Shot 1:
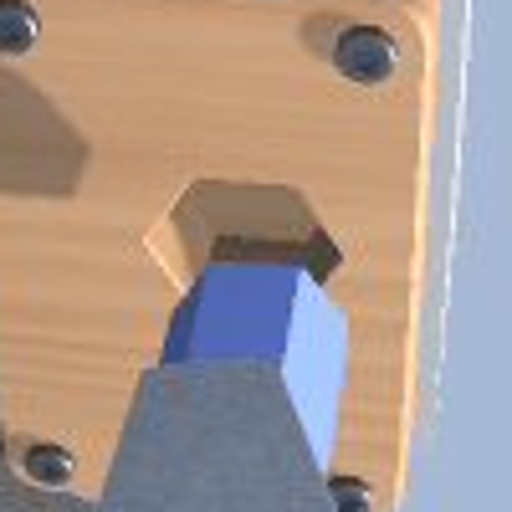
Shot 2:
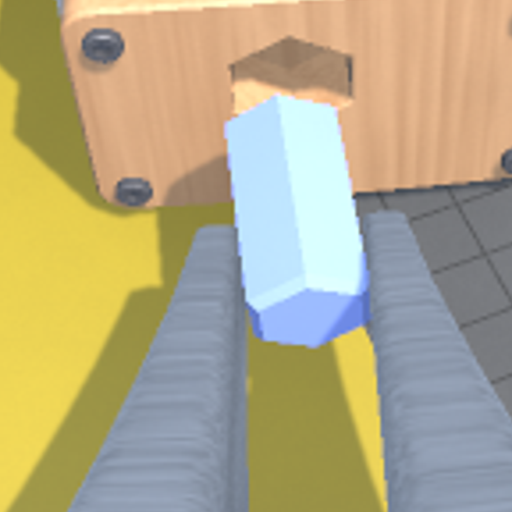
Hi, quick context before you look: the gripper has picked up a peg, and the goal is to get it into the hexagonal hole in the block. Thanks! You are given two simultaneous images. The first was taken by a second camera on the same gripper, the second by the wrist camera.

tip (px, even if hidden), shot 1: (261, 309)
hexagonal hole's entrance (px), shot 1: (243, 250)
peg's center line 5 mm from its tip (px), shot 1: (253, 351)
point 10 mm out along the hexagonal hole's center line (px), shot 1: (226, 322)
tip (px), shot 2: (281, 128)
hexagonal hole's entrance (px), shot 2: (291, 84)
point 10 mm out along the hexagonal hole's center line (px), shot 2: (296, 143)
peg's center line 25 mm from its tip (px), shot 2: (308, 295)
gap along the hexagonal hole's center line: 10 mm
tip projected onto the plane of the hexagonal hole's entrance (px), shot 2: (277, 70)
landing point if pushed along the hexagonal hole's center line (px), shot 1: (276, 238)

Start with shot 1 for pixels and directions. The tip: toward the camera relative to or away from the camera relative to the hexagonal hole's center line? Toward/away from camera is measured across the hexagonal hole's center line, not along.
toward

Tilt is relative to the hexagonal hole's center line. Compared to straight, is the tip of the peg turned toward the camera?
Yes

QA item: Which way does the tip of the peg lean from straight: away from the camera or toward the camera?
The tip leans 3° toward the camera.

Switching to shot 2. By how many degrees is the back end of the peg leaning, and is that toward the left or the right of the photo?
3°, toward the right.

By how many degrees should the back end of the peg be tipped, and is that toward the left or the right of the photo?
3°, toward the left.
